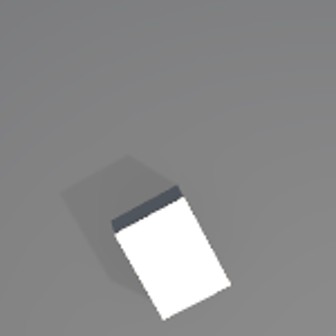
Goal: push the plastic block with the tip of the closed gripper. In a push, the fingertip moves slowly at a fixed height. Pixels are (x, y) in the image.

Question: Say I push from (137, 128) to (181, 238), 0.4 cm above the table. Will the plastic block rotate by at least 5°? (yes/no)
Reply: yes
